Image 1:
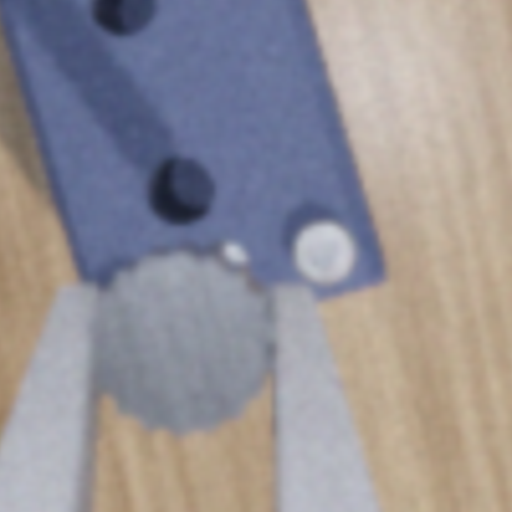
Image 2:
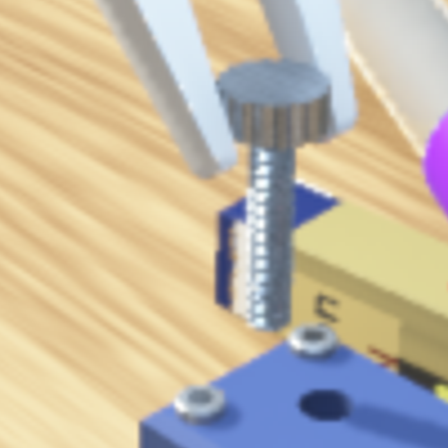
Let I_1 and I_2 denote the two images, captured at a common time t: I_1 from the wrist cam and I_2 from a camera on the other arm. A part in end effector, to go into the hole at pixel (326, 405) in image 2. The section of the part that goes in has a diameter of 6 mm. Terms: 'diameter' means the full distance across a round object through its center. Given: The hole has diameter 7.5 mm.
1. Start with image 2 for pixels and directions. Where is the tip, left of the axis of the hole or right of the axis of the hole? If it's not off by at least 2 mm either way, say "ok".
left
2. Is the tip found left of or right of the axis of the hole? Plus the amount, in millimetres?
left, 8 mm
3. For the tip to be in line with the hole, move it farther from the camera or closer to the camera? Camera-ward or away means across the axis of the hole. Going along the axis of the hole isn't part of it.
closer
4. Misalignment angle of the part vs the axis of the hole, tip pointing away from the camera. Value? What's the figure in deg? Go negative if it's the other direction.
-1
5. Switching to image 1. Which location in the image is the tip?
(220, 269)
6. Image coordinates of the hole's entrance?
(180, 191)
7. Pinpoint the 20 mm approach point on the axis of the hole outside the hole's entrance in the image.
(152, 209)
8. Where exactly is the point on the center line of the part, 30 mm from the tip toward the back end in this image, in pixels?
(186, 334)
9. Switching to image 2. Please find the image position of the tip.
(268, 321)
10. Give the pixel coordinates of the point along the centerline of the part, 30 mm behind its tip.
(273, 113)
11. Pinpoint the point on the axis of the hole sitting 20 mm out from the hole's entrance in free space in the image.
(335, 274)
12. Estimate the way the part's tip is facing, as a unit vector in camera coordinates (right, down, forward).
[-0.04, 0.91, 0.41]
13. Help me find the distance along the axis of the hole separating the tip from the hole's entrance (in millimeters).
10 mm
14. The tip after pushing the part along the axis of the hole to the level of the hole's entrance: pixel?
(265, 387)
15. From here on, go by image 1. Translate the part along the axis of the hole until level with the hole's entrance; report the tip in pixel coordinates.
(230, 256)
